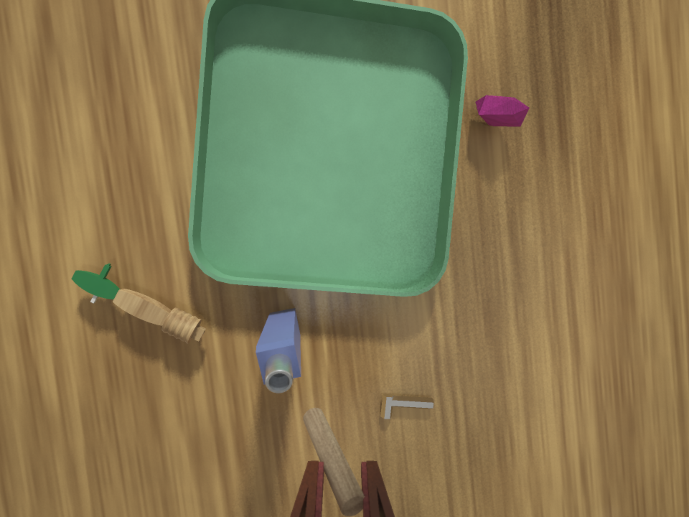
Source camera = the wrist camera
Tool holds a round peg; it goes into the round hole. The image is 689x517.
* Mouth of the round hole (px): (279, 382)
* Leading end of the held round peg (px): (312, 416)
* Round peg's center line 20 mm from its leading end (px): (329, 452)
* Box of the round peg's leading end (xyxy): [302, 407, 322, 424]
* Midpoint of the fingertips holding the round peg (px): (342, 467)
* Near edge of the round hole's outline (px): (278, 373)
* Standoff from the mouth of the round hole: 10.8 mm
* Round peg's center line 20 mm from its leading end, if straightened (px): (317, 455)
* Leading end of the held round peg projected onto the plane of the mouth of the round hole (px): (310, 398)
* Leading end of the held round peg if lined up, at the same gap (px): (279, 399)
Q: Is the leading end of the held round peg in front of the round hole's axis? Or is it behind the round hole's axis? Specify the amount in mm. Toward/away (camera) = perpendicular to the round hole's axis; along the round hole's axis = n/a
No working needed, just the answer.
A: 9.9 mm behind
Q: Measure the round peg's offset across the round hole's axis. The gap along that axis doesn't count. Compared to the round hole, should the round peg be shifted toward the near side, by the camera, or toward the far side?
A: Toward the near side, 9.9 mm.
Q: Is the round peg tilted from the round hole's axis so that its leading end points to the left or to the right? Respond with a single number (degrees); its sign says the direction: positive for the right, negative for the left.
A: -12
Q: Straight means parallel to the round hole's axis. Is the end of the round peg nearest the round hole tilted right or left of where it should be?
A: left
